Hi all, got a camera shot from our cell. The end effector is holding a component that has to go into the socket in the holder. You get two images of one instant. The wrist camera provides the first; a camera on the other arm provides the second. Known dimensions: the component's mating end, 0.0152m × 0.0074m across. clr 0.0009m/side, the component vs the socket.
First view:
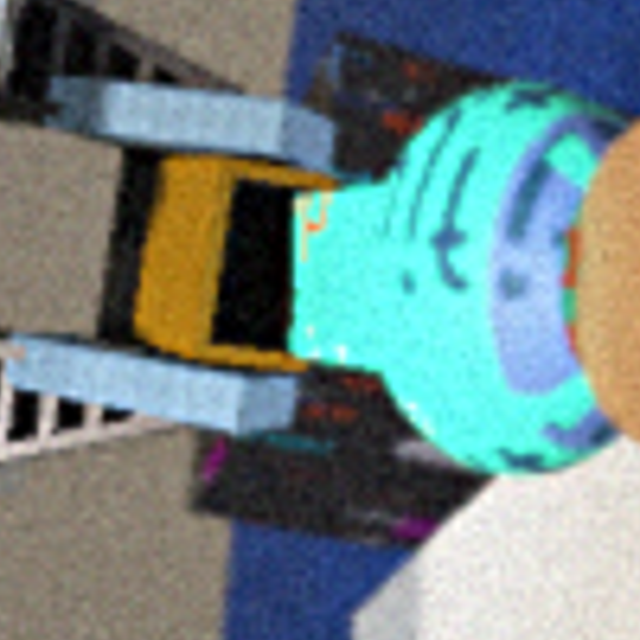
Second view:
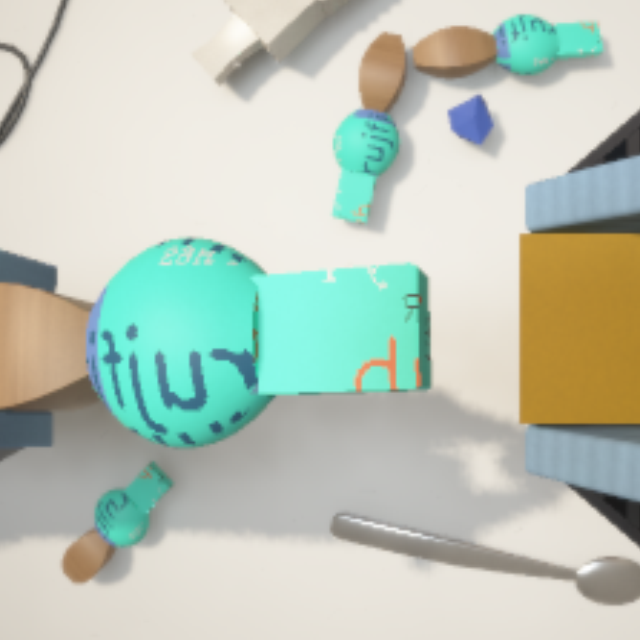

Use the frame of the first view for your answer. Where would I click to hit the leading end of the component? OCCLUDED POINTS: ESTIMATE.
(327, 276)
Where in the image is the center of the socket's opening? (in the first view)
(264, 266)
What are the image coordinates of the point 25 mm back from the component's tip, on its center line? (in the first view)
(453, 278)
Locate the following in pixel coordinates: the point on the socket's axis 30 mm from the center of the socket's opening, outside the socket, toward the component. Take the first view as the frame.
(390, 285)
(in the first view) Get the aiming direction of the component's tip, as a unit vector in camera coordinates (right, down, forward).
[-0.52, 0.00, 0.85]
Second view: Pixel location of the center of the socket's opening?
(522, 328)
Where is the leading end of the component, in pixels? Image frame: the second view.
(424, 328)
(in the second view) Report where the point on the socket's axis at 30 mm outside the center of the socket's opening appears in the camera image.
(287, 328)
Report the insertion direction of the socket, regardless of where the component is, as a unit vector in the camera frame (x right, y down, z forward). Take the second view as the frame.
[0.99, 0.00, -0.13]
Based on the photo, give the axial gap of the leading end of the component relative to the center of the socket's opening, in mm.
12.3
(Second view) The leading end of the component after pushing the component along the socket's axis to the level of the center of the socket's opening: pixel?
(523, 328)
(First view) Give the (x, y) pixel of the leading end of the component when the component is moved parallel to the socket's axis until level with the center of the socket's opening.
(280, 269)
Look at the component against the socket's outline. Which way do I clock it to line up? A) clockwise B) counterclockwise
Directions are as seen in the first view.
A
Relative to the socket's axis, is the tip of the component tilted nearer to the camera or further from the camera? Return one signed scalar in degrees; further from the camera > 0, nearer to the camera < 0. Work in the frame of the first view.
0
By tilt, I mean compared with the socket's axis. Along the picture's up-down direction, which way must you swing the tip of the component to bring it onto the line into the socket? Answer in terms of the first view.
Upward
